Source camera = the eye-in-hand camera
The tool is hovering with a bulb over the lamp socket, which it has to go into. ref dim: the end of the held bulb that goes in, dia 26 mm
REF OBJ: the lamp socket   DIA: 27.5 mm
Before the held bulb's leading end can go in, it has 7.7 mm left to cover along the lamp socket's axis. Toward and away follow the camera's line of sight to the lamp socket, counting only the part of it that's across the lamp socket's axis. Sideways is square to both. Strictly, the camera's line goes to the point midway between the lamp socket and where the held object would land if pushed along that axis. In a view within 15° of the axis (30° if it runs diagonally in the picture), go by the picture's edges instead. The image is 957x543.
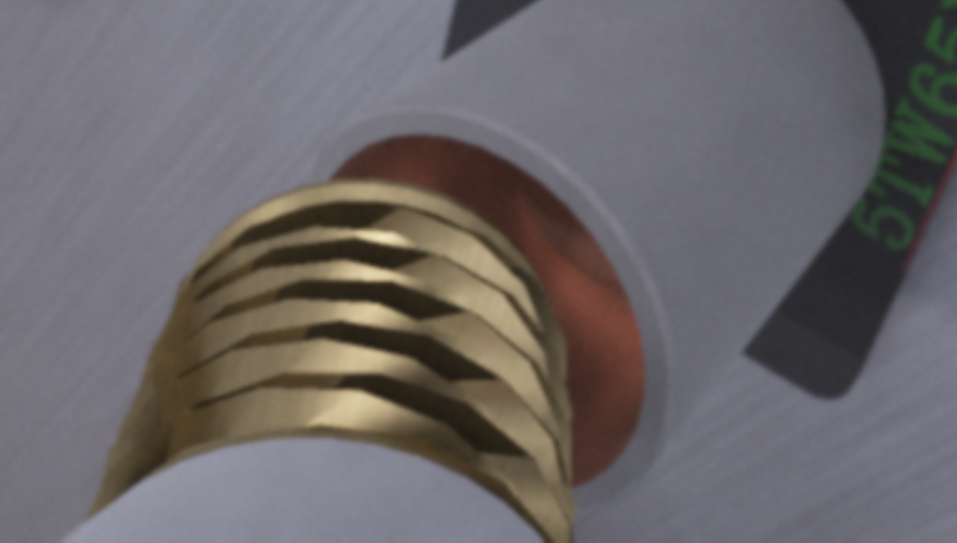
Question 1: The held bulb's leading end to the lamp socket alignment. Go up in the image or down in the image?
down
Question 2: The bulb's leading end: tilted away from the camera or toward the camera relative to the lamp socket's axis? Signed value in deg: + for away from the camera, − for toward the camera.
23
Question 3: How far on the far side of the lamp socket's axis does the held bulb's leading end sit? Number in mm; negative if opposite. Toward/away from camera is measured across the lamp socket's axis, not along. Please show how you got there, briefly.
Leading end at [367, 343], lamp socket at [466, 317]
Gap along the axis ≈ 7.7 mm
Pushed straight in, it lands at [434, 286]
Its miss has a component of 4.7 px away from the camera
Scale that way ≈ 10.01 px/mm
Offset = 4.7 / 10.01 = 0.5 mm
So: 0.5
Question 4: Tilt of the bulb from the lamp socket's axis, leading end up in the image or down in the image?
up
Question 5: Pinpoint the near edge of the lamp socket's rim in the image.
[580, 220]
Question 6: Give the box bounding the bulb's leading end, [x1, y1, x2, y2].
[186, 184, 546, 490]
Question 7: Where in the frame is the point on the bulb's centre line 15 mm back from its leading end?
[342, 503]
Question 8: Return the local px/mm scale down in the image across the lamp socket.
14.7
